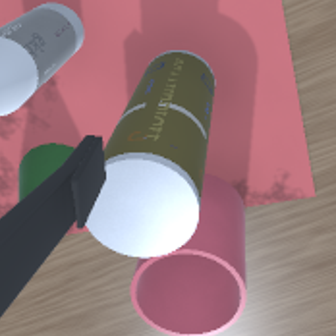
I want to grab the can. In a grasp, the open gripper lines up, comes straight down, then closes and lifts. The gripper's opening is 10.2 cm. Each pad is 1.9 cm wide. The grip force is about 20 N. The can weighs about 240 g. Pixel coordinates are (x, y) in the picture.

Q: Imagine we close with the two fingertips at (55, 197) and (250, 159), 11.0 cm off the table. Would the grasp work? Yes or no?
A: Yes
